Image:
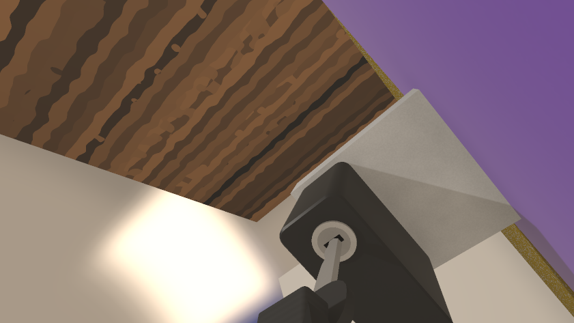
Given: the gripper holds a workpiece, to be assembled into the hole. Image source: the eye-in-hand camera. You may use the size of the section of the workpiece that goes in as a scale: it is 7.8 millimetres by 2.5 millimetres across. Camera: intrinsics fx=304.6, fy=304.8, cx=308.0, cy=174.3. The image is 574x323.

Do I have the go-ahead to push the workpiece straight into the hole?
Yes. It's lined up and straight, so slide it straight in.
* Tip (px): (333, 242)
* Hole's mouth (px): (333, 242)
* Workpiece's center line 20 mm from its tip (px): (327, 270)
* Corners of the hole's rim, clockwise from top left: (323, 245), (339, 234), (344, 239), (328, 250)
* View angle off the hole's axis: 30°
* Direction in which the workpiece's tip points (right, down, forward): [0.17, -0.29, 0.94]
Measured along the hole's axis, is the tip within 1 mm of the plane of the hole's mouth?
Yes
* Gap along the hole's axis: 0 mm
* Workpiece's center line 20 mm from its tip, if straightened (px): (327, 270)
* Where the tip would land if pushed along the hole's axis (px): (333, 241)
